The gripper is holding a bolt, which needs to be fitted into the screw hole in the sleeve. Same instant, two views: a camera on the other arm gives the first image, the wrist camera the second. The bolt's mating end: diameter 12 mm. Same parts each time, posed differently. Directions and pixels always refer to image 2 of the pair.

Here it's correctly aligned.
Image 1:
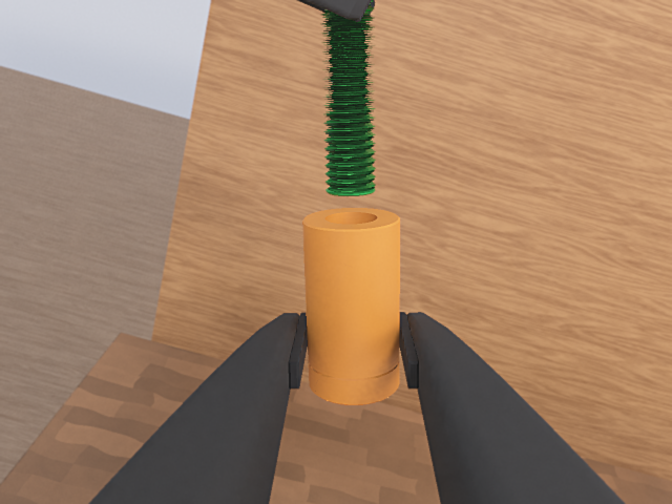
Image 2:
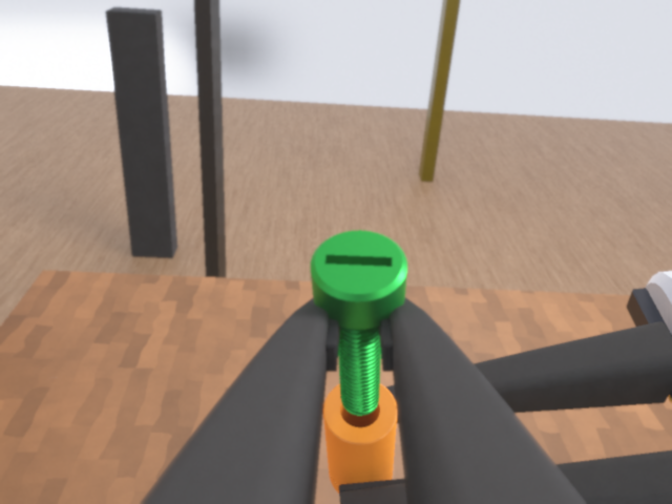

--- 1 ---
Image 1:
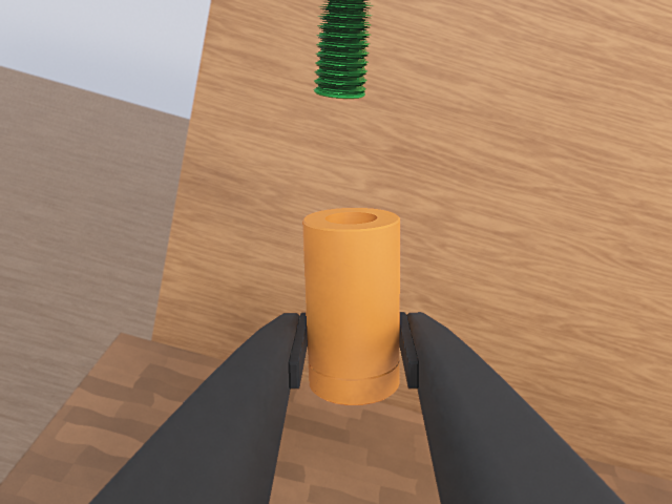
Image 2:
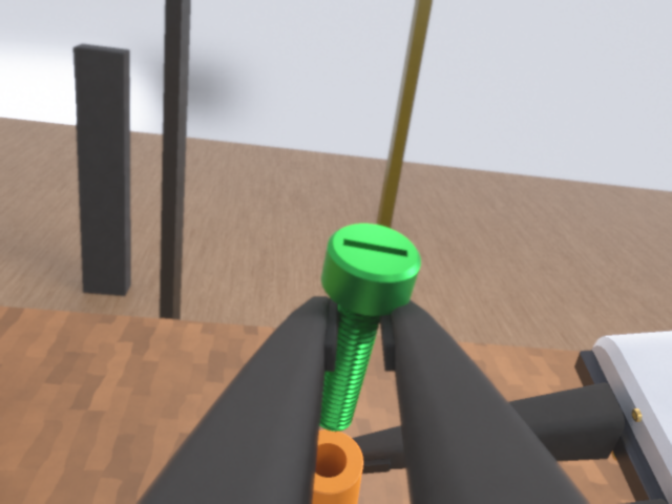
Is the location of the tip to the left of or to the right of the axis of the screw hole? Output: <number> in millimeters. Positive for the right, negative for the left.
+0.5
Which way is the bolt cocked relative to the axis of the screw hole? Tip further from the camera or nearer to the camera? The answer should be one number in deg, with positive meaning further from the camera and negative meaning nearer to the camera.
-7
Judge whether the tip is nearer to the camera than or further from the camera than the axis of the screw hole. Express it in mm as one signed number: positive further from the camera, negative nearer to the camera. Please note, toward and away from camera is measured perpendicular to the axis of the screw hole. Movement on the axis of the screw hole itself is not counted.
-2.1
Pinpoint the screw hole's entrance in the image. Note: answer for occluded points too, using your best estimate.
(328, 460)
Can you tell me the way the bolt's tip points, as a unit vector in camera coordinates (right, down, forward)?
[-0.17, 0.80, 0.57]

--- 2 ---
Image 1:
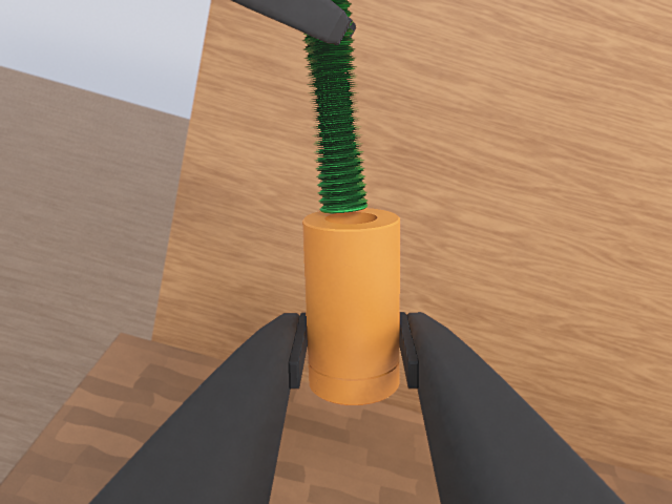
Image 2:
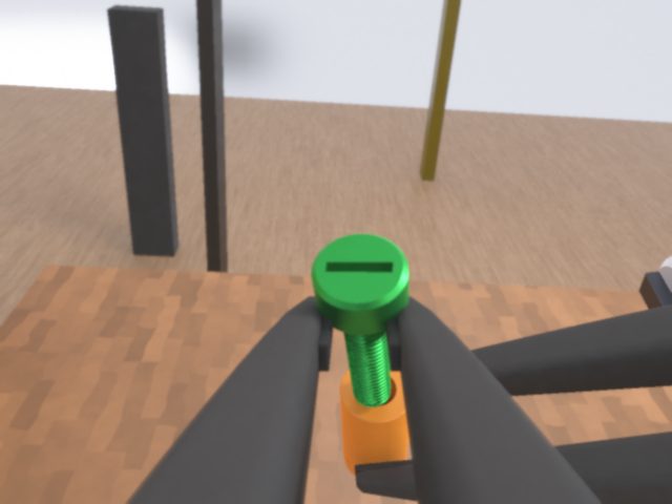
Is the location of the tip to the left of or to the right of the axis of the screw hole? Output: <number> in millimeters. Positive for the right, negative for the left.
-1.5
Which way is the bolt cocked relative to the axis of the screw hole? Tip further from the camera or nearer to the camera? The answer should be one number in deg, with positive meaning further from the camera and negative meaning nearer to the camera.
+4
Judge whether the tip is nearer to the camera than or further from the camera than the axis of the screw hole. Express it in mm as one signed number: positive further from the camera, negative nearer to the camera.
-1.9
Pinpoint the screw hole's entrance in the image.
(376, 388)
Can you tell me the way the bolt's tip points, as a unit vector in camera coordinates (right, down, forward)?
[0.09, 0.64, 0.77]

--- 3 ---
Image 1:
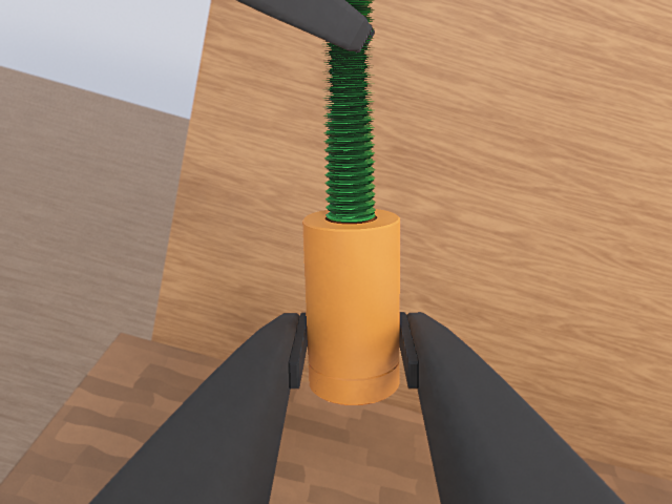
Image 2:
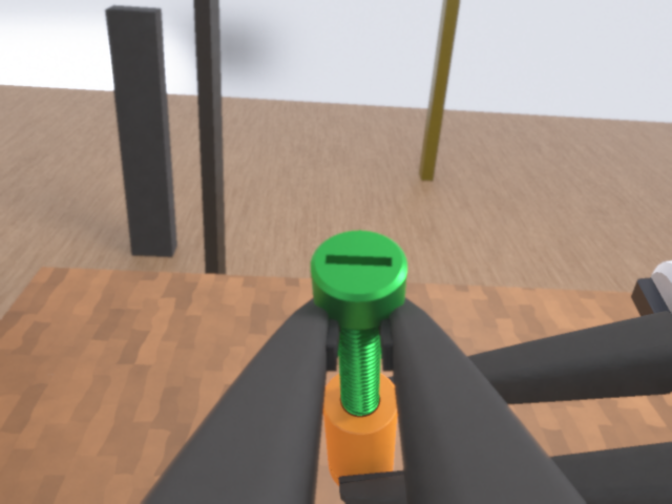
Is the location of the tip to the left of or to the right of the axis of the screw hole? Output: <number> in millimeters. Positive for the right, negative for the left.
-0.1
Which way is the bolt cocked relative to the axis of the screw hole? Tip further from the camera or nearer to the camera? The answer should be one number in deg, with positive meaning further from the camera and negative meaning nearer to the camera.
0
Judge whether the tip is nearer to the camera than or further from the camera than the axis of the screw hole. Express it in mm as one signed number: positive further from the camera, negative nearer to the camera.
-0.1
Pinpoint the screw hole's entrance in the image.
(360, 399)
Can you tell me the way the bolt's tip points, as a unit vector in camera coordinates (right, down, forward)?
[0.03, 0.69, 0.72]

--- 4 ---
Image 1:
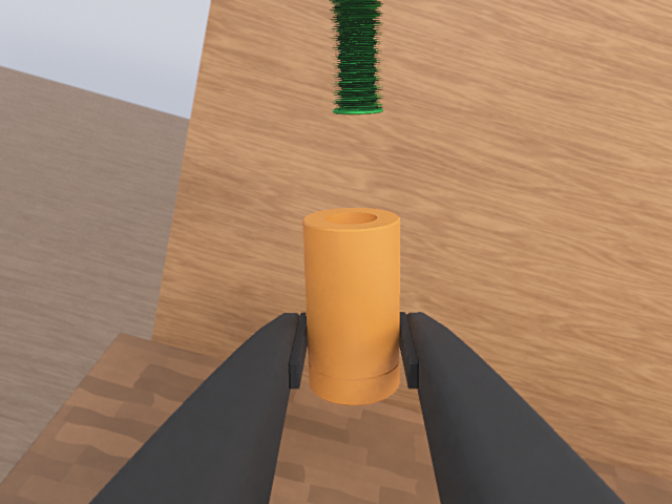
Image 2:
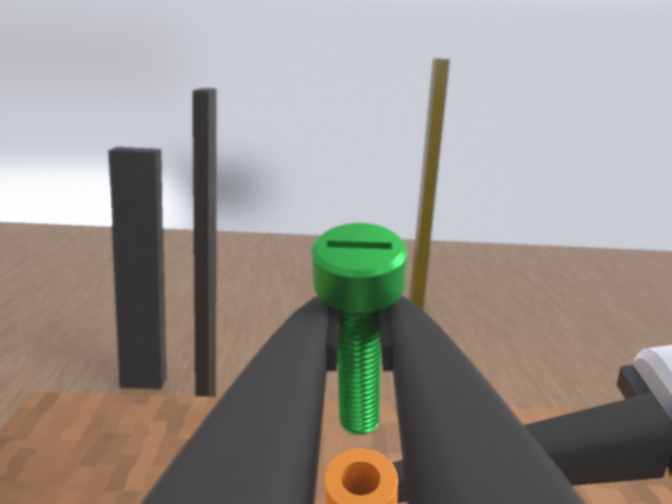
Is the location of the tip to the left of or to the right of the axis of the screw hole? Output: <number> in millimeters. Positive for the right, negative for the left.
-0.1
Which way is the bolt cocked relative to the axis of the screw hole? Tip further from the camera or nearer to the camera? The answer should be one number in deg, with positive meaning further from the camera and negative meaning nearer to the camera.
0
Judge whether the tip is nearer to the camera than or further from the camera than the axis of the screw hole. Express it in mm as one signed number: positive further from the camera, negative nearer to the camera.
+2.0
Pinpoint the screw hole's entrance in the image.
(360, 477)
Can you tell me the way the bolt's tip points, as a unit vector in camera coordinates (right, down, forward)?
[0.02, 0.83, 0.56]
